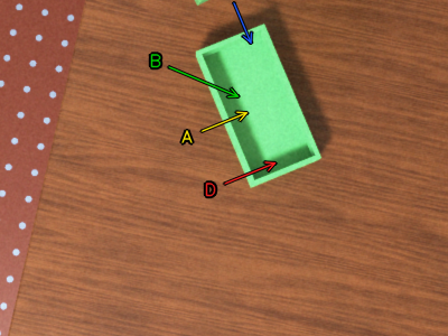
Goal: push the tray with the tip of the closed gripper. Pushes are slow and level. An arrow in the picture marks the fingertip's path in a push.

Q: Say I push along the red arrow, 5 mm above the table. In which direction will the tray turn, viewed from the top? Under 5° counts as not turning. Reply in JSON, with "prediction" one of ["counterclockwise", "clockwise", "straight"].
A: {"prediction": "counterclockwise"}
